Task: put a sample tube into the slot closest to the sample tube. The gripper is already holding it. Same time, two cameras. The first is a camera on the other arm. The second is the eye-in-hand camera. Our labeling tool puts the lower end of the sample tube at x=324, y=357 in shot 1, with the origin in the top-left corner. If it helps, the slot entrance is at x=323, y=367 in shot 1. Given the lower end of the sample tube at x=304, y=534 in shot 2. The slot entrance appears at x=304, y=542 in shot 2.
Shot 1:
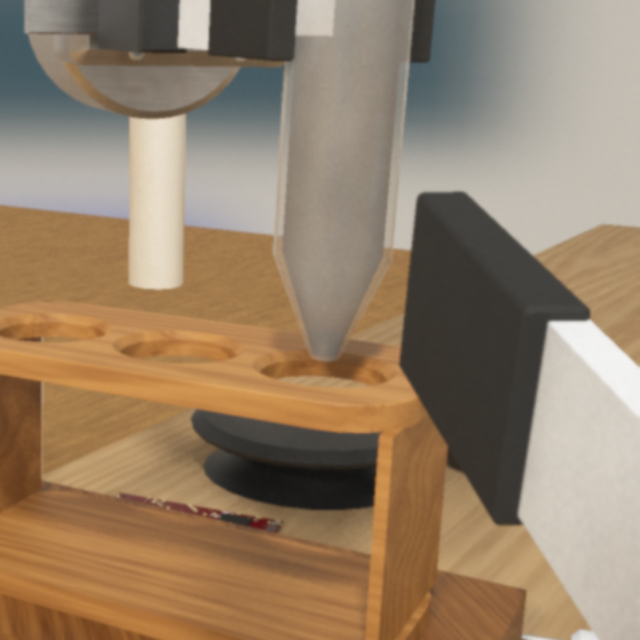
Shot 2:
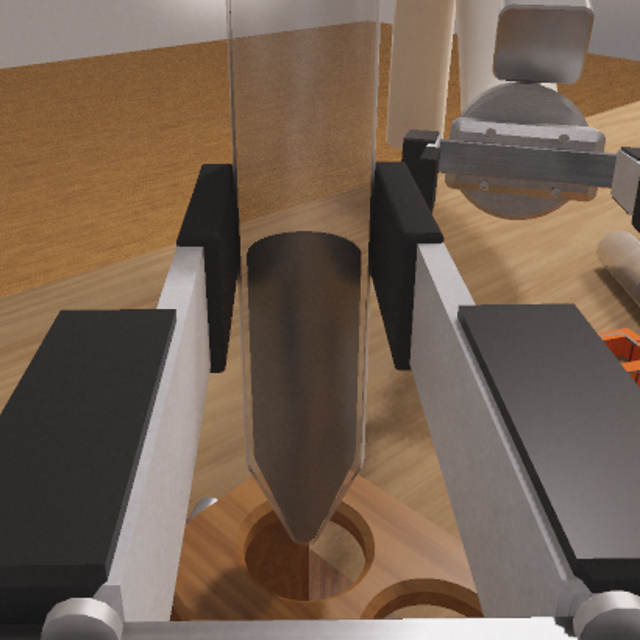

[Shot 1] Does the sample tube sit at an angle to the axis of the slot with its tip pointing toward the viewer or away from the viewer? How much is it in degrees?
Away, 1 deg
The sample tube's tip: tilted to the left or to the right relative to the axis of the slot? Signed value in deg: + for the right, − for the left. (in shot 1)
-1
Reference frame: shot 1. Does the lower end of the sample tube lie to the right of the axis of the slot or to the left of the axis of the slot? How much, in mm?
0 mm
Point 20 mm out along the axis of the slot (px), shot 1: x=328, y=286
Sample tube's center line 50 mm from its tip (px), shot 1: x=339, y=148
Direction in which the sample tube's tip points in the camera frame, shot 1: [-0.02, 0.97, 0.25]
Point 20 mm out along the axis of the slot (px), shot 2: x=305, y=479
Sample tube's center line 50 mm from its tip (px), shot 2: x=304, y=358
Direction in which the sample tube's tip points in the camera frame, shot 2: [0.01, 0.92, 0.39]
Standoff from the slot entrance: 3 mm
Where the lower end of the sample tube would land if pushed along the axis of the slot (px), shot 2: x=304, y=542
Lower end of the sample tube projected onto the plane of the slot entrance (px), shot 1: x=323, y=367
